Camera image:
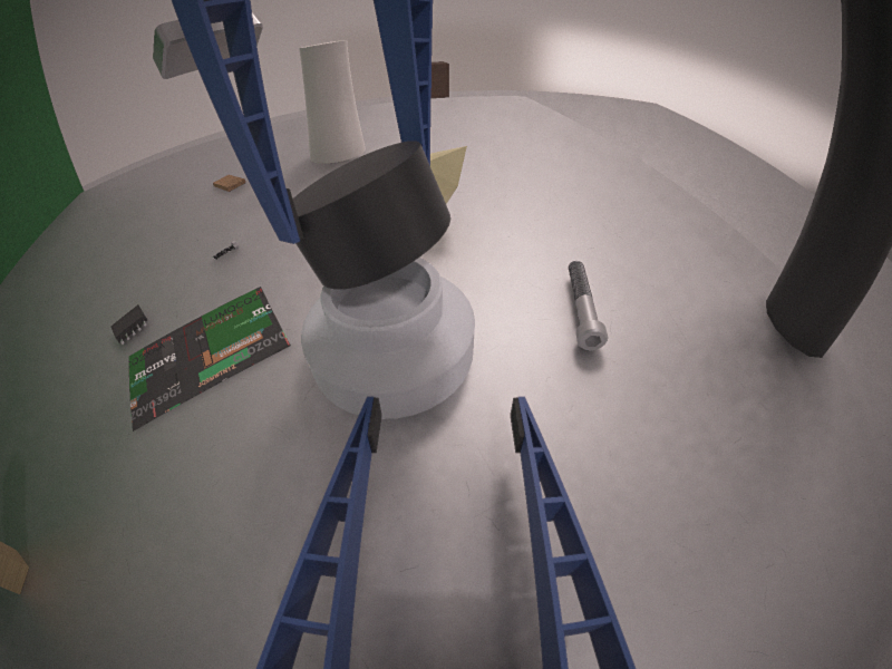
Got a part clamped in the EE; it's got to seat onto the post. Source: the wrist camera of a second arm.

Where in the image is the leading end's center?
(382, 243)
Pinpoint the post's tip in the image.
(380, 285)
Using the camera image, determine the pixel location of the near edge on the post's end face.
(386, 326)
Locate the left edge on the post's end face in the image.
(322, 294)
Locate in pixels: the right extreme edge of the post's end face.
(438, 276)
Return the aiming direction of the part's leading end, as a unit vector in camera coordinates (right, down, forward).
[0.35, 0.70, 0.62]
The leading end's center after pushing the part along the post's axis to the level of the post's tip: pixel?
(387, 277)
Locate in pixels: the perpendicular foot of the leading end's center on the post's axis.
(374, 250)
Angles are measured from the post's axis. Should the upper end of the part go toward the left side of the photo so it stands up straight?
No
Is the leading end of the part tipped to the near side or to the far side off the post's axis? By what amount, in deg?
near side, 9°
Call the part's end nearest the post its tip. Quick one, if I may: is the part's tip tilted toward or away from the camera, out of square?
Toward
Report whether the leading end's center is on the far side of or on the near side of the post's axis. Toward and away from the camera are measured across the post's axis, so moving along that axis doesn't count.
far side
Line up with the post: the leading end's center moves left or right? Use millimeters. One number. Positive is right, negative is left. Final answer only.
-3.5
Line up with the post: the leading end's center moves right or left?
left
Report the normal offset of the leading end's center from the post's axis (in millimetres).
5.7 mm
